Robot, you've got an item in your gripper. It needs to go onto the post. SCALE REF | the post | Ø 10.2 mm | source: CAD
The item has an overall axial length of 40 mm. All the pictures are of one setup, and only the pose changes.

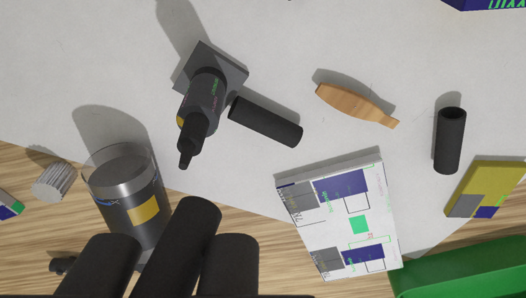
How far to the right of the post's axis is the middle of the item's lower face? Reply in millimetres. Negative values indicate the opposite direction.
8.8
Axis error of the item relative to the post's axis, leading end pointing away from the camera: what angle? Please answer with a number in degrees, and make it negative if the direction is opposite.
-9
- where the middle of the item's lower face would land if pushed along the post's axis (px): (210, 167)
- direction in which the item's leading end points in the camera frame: [0.22, -0.66, 0.71]

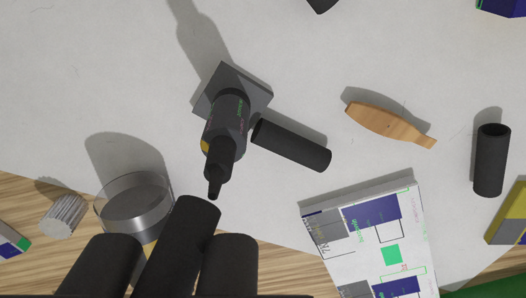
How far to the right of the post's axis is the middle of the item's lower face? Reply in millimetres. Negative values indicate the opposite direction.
-3.0
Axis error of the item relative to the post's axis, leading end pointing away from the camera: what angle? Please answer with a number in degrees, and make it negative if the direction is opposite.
-26
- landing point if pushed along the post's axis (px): (202, 196)
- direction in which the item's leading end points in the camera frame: [0.27, -0.79, 0.54]
